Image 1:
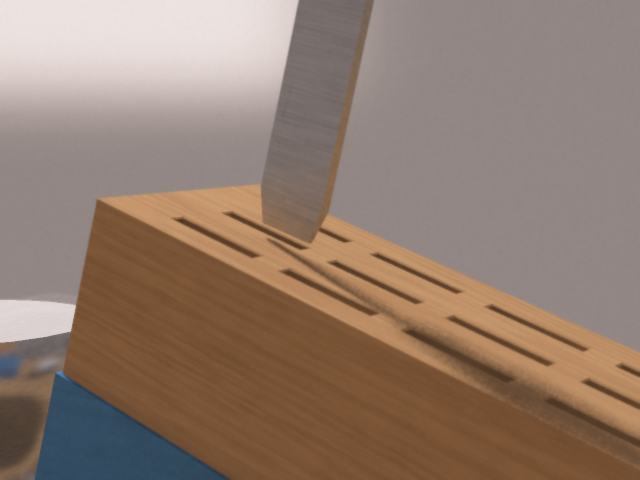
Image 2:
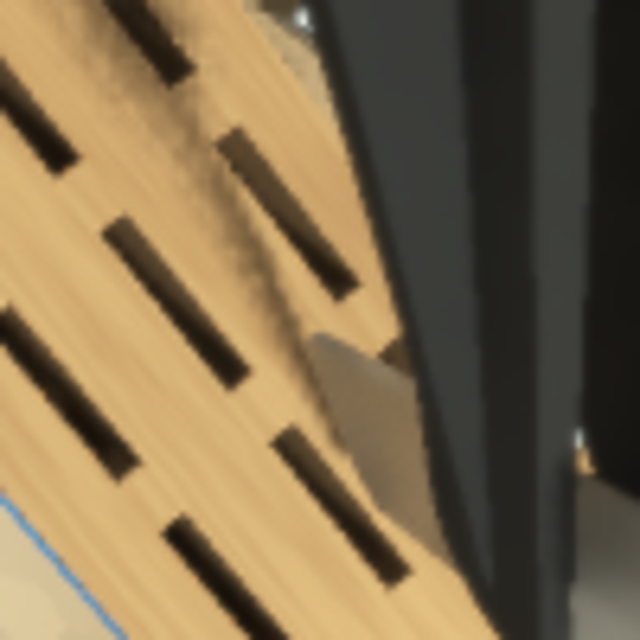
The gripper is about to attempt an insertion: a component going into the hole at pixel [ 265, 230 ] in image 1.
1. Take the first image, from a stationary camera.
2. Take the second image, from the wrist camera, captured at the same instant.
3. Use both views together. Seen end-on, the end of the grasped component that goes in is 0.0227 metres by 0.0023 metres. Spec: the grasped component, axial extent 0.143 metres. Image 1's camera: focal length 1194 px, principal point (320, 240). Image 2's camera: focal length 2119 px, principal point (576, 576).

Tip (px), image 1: (286, 233)
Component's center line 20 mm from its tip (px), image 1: (304, 146)
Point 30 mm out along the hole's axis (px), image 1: (295, 108)
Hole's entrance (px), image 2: (342, 506)
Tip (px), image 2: (335, 411)
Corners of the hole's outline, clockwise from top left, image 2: (269, 441), (293, 421), (412, 569), (389, 590)
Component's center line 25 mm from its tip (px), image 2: (384, 444)
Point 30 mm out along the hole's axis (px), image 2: (400, 528)
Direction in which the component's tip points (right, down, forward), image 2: [-0.32, -0.22, 0.92]
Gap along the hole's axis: 3.8 mm
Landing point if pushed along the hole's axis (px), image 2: (329, 409)
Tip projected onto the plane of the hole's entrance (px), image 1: (282, 248)

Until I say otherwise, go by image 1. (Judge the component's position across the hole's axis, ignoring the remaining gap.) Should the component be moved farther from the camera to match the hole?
Yes

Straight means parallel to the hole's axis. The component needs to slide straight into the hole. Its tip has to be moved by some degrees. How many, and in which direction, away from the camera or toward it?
6 degrees, away from the camera.

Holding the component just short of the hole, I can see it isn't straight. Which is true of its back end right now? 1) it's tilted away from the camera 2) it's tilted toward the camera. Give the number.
1

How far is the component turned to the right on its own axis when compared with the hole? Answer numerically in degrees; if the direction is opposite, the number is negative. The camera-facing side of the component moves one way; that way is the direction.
-15

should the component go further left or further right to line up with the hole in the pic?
further left

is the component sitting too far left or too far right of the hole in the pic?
too far right

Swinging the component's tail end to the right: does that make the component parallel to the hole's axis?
Yes

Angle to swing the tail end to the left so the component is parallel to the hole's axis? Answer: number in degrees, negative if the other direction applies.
-2

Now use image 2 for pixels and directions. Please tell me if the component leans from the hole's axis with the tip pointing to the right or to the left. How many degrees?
0°
